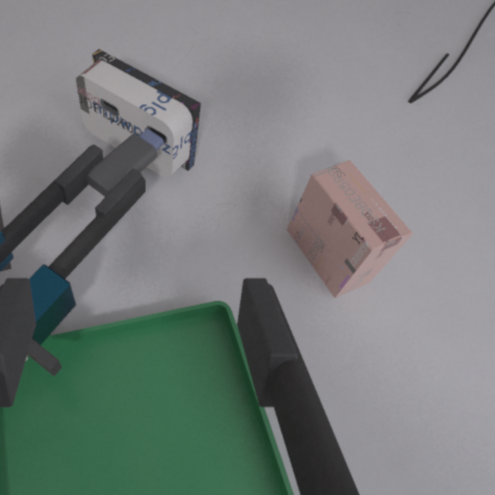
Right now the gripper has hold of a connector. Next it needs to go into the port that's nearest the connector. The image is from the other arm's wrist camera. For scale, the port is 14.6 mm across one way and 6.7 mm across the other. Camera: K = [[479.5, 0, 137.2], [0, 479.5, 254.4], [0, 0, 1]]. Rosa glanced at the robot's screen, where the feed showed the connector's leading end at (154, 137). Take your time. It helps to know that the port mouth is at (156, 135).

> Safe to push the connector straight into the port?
Not yet. Swing the connector's tail end 2° down in the image, pivoting on its tip. Turn it 3° counterclockwise, as seen from its tail end. Then guide it straight in.

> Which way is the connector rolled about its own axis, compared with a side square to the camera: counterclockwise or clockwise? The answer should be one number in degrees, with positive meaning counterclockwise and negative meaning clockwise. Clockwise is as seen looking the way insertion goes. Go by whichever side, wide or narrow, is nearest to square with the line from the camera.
29
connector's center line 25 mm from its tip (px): (126, 161)
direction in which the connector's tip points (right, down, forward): [0.66, -0.65, 0.37]
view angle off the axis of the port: 57°
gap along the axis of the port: 1.9 mm
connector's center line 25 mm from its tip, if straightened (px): (128, 162)
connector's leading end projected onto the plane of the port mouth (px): (156, 135)
